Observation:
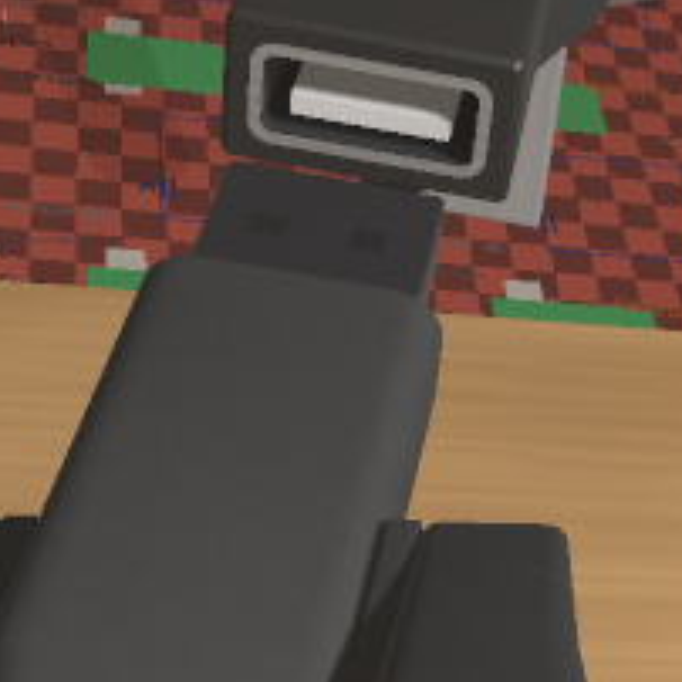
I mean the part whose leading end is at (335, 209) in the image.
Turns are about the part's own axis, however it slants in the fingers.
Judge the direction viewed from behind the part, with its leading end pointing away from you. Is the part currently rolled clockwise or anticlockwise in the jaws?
clockwise

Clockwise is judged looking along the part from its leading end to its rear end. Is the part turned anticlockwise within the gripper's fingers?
yes

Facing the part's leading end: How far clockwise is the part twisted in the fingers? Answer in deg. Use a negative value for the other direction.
-12
